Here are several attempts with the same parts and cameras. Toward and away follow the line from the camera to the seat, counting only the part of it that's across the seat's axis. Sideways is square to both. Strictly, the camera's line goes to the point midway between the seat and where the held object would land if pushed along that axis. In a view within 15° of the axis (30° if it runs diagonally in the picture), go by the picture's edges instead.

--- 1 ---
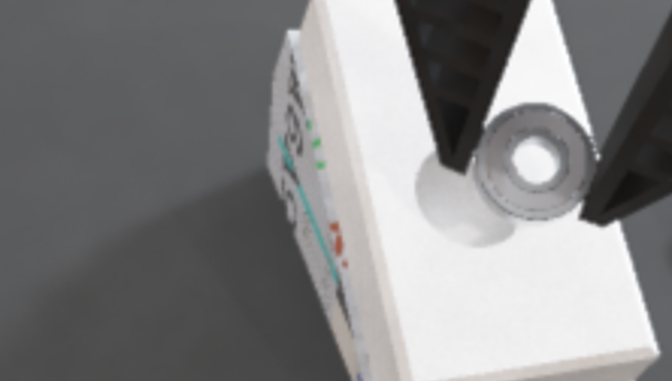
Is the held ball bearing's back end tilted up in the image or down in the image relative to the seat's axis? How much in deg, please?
down, 17°
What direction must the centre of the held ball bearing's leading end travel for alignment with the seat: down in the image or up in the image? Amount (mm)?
up, 1.5 mm
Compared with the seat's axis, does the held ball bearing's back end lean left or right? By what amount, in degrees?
left, 11°
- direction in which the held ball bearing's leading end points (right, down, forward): [-0.07, 0.26, 0.96]

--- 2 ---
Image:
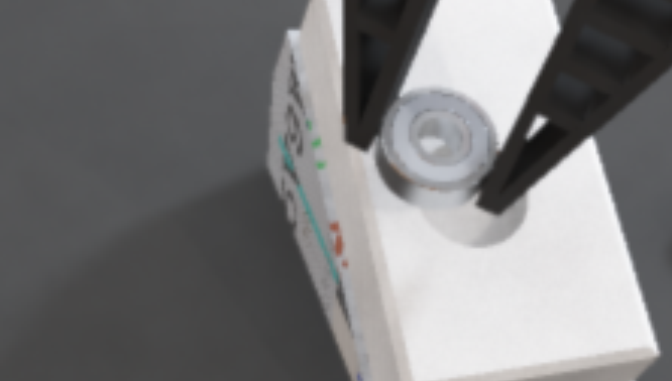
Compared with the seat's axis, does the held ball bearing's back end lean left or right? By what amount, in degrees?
left, 3°
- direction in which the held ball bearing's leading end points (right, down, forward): [-0.22, 0.53, 0.82]

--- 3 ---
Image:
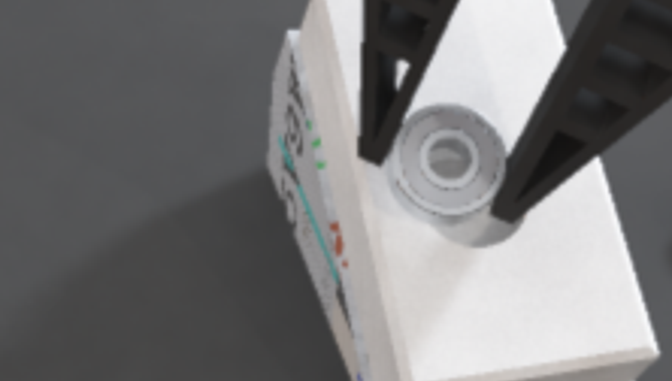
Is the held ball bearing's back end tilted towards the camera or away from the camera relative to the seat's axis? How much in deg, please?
towards, 13°
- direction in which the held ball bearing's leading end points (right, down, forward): [-0.17, 0.33, 0.93]
